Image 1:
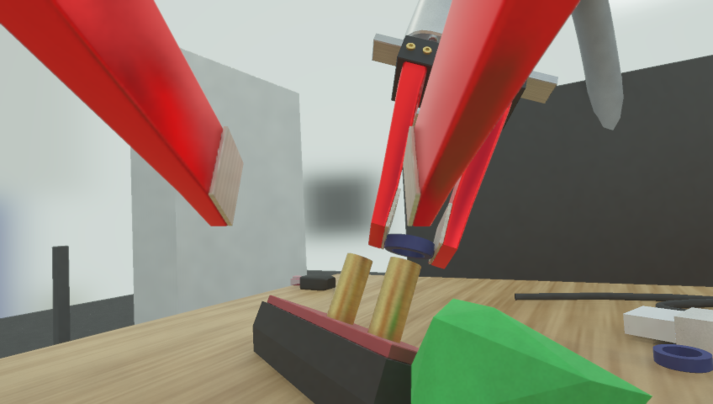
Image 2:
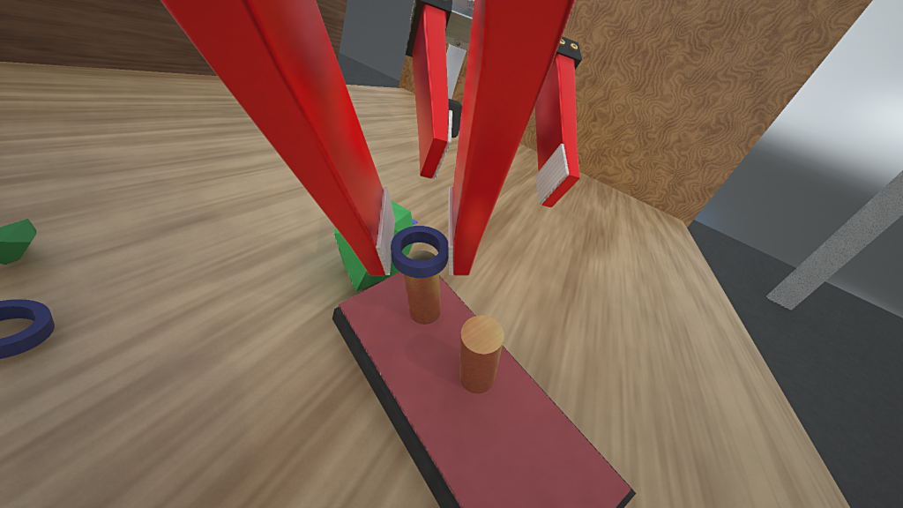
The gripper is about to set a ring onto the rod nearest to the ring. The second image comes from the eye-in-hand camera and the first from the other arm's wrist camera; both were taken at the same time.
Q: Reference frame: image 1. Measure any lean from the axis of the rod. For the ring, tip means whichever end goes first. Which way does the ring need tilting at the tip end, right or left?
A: Left
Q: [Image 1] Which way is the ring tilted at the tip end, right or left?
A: Right
